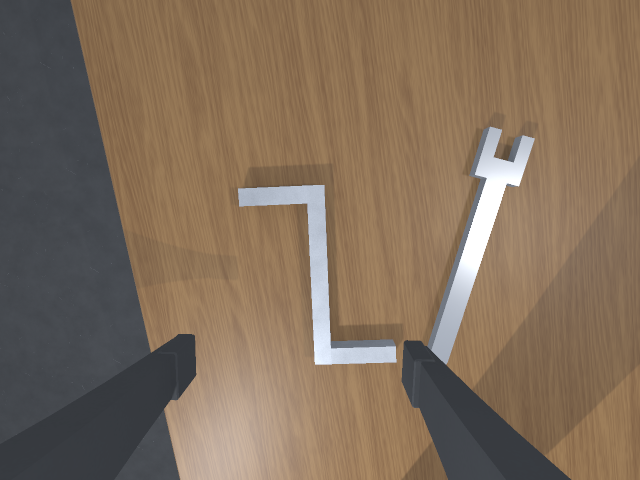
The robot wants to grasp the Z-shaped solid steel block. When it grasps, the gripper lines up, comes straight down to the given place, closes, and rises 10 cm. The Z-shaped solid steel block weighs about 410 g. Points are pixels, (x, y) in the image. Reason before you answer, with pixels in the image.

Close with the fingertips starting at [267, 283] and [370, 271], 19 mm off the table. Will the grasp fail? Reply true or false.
Way in: clear.
Between the pads: nothing. They close 6 mm short of it.
Answer: true
